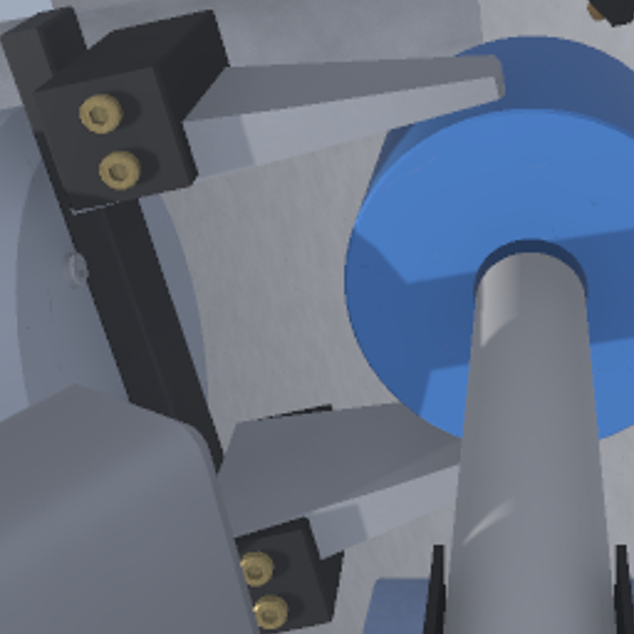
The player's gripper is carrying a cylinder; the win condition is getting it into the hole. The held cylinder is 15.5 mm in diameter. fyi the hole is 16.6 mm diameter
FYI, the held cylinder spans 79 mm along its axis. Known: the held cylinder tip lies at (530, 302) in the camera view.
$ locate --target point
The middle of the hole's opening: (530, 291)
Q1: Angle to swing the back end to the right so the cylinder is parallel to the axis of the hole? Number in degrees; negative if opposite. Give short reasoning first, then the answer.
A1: Tip at (530, 302)
50 mm back along its center line: (530, 539)
If it were straight, that would be at (530, 539)
The difference has a component of 0.5 px to the left
At about 10.0 px/mm, that's 0.5 / 10.0 = 0.0 mm
Its back end leans asin(0.0 / 50) = 0° that way
So: 0
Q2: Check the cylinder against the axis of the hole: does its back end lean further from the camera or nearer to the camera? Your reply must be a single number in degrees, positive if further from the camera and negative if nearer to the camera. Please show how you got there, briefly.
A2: If it were straight, the cylinder would be seen about 28° from end-on
It's seen about 28° from end-on
Its back end leans 28 - 28 = 0°
So: 0
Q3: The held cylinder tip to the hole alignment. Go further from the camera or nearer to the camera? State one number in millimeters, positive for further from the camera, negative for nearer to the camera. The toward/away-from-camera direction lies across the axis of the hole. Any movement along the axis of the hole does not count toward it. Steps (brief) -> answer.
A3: Tip at (530, 302), hole at (530, 291)
Gap along the axis ≈ 2.7 mm
Pushed straight in, it lands at (530, 293)
Its miss has a component of 2.1 px further from the camera
Scale that way ≈ 6.28 px/mm
Offset = 2.1 / 6.28 = 0.3 mm
So: -0.3
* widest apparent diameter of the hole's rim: 115 px
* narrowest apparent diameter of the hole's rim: 103 px
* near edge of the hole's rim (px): (530, 238)
